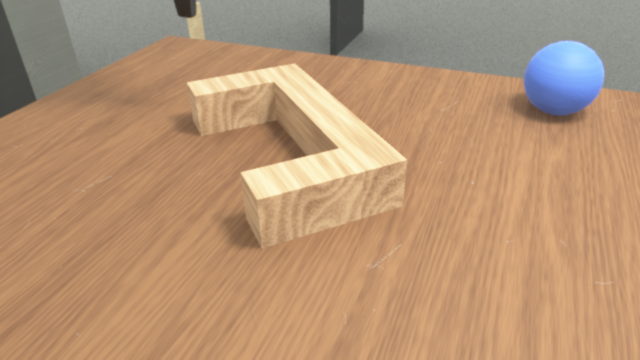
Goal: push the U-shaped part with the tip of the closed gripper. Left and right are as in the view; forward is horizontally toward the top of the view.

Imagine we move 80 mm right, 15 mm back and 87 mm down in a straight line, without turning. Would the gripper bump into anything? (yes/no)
yes
